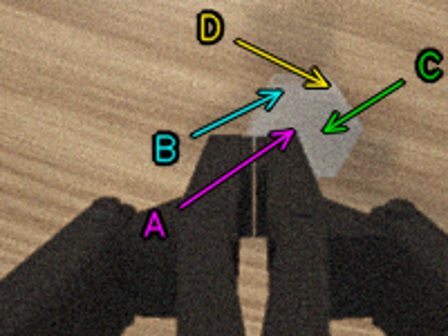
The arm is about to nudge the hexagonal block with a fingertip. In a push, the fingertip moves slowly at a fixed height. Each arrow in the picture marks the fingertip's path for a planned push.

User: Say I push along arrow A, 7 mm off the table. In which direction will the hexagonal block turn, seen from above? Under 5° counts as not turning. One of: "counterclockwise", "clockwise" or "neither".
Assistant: neither

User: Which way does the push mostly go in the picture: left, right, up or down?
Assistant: right
